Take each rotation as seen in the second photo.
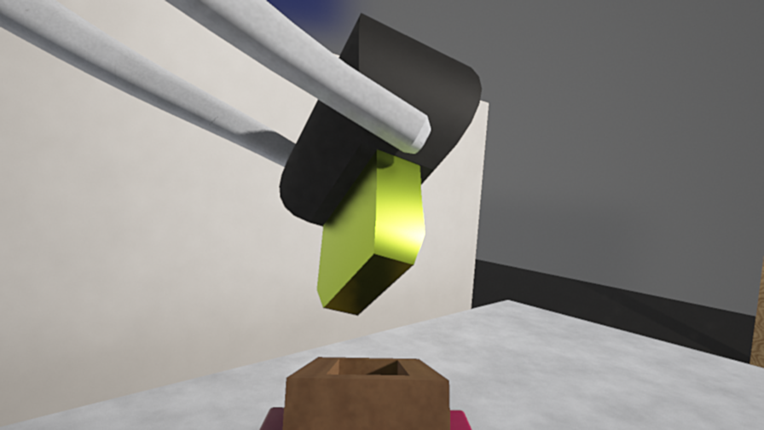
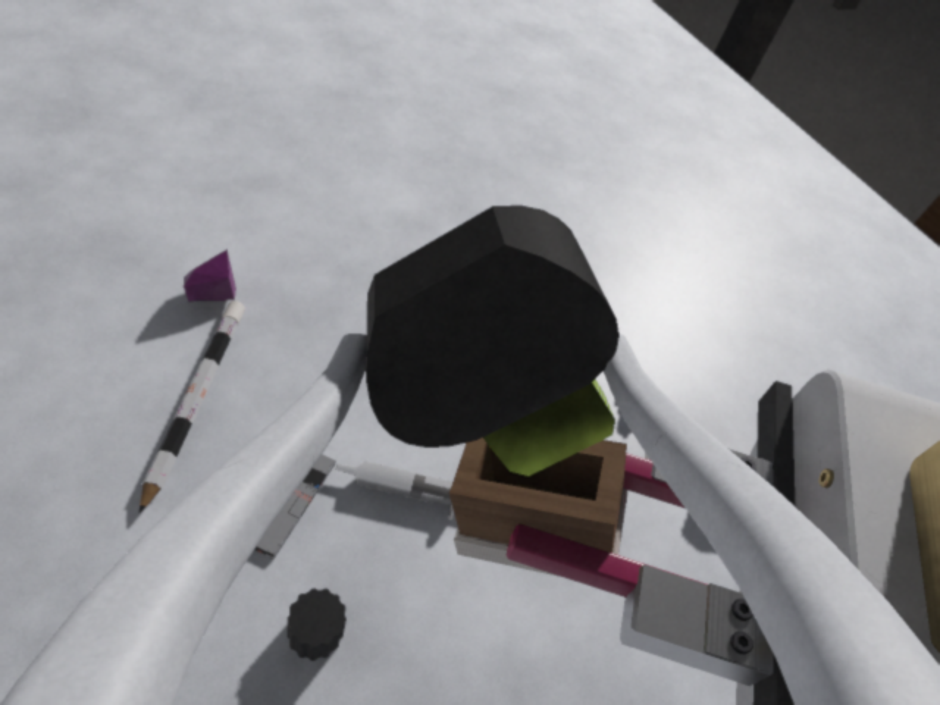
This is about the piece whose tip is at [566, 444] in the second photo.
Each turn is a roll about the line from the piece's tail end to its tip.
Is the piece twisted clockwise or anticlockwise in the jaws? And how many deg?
anticlockwise, 9°
